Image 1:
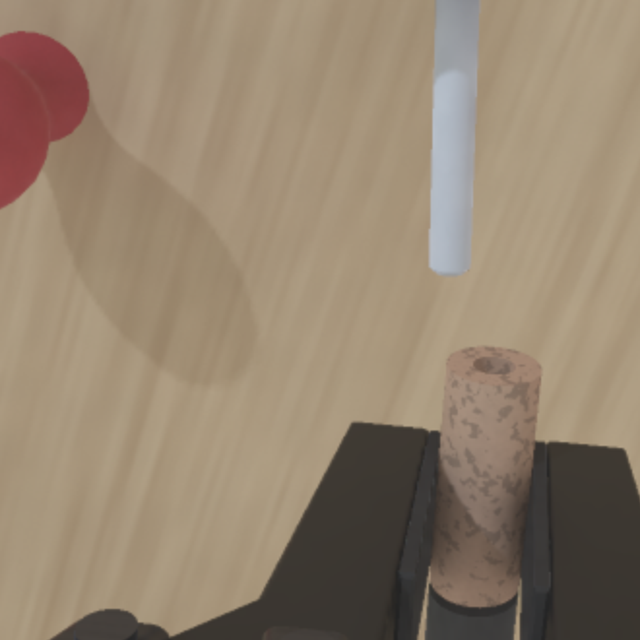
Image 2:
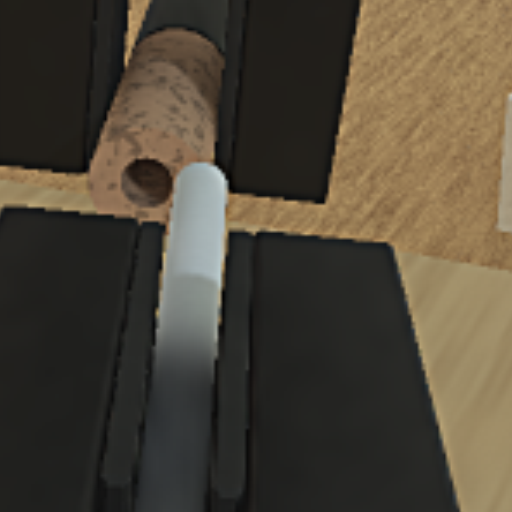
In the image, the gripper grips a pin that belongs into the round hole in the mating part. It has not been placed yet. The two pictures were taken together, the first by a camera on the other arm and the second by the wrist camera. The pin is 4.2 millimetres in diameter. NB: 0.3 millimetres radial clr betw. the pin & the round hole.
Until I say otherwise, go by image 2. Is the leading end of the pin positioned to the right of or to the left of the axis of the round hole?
Right

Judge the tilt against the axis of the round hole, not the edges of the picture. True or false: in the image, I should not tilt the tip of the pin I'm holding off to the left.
True

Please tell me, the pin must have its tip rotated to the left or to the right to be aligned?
To the right.

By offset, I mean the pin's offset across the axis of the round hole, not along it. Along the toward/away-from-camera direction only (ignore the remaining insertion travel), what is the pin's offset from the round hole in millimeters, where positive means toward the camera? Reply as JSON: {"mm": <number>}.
{"mm": 6.7}

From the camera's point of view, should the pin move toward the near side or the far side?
Toward the far side.
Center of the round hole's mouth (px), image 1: (494, 365)
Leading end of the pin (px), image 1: (449, 271)
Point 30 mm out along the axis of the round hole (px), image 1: (519, 95)
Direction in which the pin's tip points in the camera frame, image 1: [-0.03, 0.96, 0.26]
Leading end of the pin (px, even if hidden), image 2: (201, 183)
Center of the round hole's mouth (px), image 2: (146, 183)
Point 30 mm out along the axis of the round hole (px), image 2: (101, 345)
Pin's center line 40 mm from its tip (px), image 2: (176, 446)
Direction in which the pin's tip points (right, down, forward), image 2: [0.04, -0.22, 0.97]
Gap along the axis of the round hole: 12.4 mm
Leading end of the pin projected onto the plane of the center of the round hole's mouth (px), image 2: (213, 127)
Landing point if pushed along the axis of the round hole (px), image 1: (440, 383)
